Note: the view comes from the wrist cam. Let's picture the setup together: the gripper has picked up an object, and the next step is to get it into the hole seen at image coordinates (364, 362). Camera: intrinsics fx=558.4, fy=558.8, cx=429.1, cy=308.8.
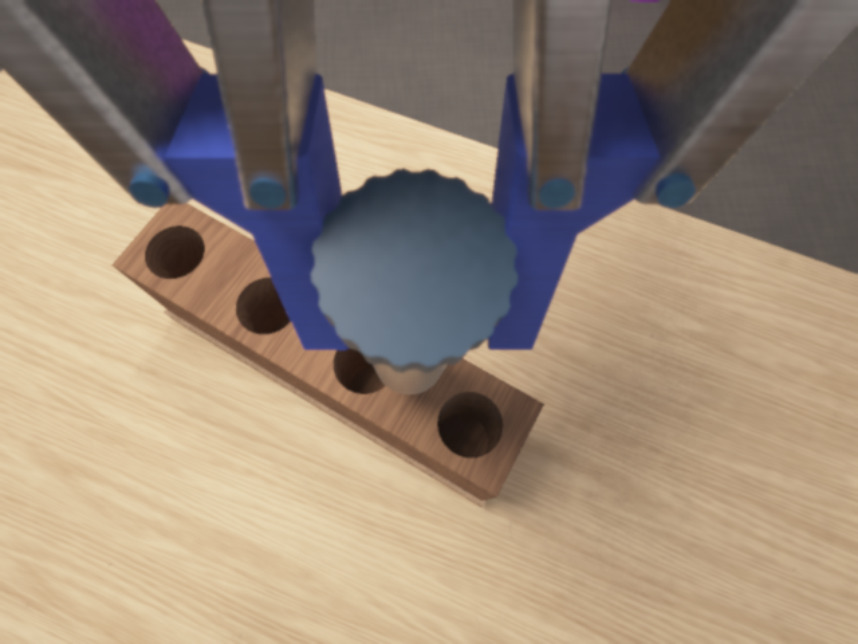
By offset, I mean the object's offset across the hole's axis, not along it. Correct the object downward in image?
No

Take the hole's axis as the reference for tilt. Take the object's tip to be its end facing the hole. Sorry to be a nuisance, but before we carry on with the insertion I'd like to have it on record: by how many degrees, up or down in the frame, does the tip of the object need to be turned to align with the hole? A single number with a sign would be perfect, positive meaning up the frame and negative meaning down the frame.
-7.9°

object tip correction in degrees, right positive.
1.8

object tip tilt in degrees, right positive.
-1.8

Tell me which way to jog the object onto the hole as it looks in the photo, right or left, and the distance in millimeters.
Left, 17.6 millimeters
